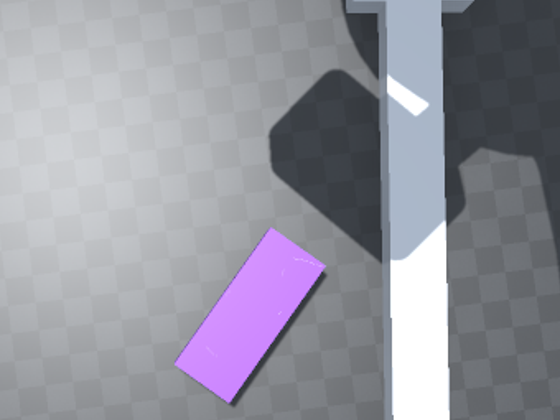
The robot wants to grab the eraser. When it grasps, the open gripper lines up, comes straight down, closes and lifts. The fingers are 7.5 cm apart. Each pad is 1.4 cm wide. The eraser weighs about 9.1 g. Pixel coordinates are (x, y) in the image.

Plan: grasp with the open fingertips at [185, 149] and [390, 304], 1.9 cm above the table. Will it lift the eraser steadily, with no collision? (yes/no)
no
